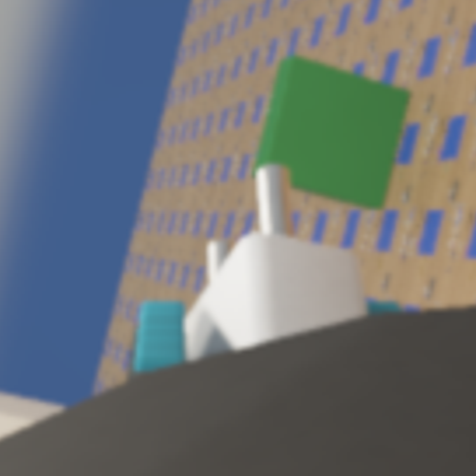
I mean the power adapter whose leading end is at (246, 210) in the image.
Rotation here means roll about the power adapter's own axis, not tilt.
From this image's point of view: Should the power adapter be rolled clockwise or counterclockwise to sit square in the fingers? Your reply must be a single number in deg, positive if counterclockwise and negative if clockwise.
20
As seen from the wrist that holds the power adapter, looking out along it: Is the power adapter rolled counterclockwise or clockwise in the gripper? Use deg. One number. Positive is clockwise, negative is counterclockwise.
20
